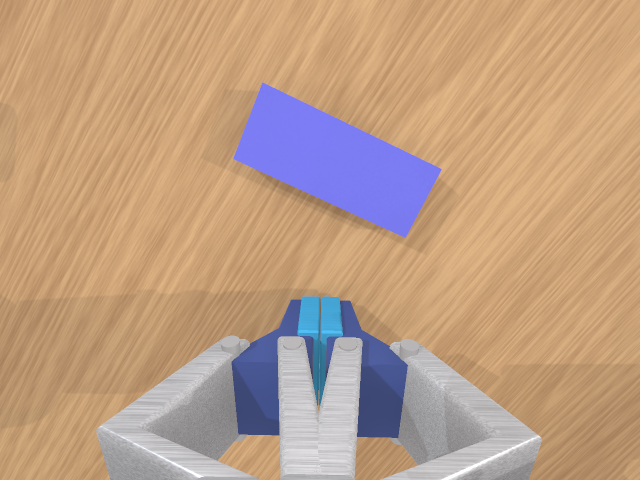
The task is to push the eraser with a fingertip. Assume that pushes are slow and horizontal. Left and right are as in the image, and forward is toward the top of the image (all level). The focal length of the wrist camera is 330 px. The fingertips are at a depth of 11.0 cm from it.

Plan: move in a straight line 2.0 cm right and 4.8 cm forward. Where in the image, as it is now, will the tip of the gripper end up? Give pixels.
(387, 183)

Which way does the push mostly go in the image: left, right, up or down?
up

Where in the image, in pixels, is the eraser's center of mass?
(336, 163)

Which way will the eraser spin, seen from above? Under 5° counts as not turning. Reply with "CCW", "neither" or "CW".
CCW

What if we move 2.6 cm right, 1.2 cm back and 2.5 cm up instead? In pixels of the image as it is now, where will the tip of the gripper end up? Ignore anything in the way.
(417, 418)
